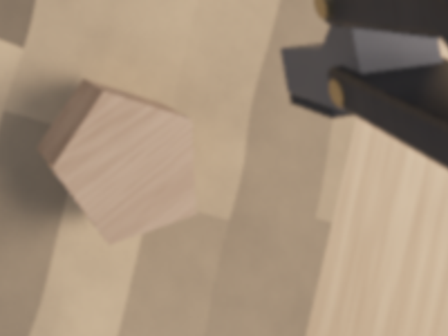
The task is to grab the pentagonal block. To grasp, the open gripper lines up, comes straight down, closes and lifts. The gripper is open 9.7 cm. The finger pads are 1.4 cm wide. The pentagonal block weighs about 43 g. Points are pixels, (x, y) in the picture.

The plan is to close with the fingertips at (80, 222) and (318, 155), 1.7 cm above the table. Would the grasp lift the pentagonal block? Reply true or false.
false
